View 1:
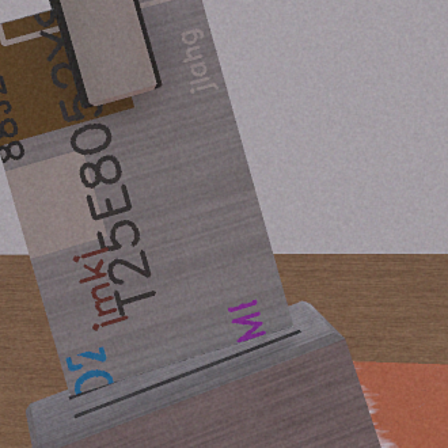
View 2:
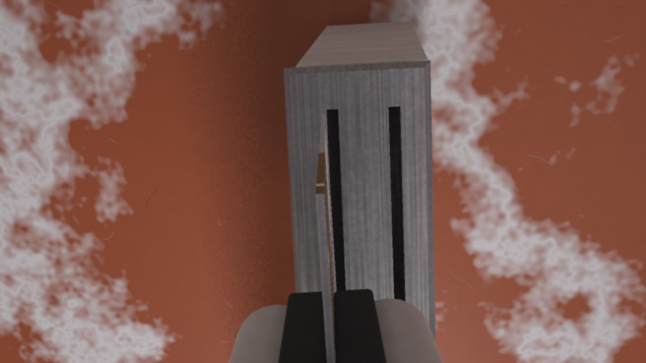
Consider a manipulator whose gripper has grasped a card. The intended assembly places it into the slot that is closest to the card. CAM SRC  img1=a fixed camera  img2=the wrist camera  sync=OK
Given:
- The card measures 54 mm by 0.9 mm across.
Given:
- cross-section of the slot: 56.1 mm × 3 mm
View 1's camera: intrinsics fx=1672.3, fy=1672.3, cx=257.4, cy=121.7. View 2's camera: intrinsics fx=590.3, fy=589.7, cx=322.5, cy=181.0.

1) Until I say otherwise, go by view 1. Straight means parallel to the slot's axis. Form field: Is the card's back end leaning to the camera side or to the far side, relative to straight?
The back end leans 6° to the far side.

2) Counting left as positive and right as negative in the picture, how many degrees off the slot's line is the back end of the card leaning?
-3°

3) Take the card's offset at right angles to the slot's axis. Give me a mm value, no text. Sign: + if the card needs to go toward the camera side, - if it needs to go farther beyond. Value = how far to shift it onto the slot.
-1.4
